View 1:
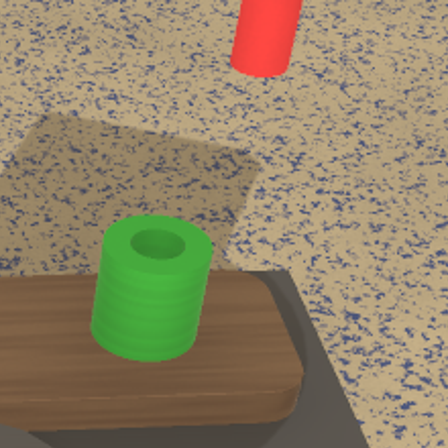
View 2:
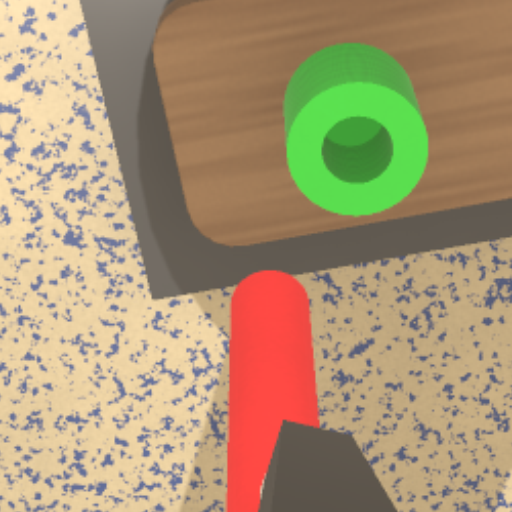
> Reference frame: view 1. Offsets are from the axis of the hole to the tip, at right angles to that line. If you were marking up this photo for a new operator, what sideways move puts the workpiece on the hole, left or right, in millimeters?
Left, 11 mm
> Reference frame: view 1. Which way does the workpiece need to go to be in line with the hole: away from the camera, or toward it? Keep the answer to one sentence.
It needs to go toward the camera.
